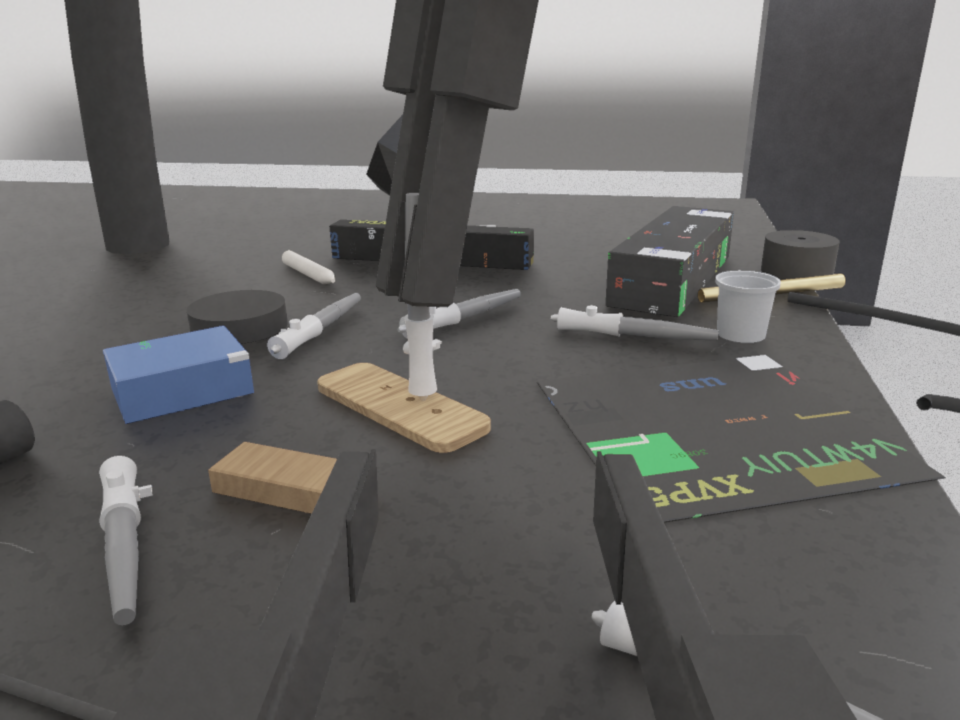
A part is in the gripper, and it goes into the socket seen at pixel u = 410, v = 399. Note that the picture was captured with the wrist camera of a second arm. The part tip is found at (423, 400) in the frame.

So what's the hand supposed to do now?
Shift the part 4.9 mm left and 3.0 mm to the far side. Then push it straight in.
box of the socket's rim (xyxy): [405, 396, 415, 401]
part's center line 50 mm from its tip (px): (417, 275)
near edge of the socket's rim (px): (410, 401)
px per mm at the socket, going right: 2.6
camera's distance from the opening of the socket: 29.7 cm
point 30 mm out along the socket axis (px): (406, 327)
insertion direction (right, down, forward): [0.02, 0.92, 0.40]
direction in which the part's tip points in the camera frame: [0.02, 0.92, 0.40]
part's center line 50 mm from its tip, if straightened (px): (417, 275)
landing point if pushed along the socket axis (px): (423, 401)
